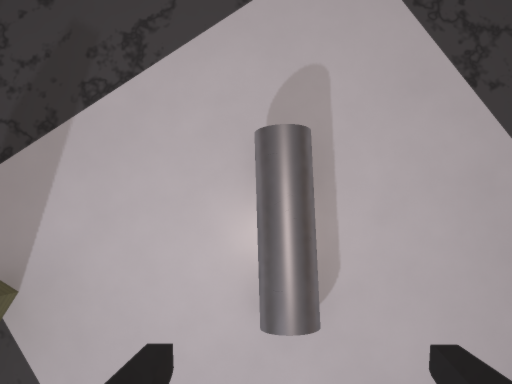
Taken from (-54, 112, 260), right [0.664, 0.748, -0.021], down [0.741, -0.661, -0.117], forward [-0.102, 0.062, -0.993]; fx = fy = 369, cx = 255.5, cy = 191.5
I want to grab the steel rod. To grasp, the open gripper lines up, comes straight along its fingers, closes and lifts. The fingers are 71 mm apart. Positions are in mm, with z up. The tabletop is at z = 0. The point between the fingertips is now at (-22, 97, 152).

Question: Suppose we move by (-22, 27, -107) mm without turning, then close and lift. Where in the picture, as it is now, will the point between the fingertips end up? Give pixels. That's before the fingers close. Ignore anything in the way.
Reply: (290, 233)

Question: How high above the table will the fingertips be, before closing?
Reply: 46 mm

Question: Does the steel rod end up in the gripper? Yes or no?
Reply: No

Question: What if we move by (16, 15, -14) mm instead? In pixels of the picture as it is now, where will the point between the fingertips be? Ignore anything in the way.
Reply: (367, 349)

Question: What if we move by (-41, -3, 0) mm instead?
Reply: (198, 251)

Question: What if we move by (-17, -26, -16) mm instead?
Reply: (199, 352)

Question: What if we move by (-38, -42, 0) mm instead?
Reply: (97, 352)

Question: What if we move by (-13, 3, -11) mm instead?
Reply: (275, 303)

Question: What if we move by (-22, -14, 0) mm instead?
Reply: (209, 330)
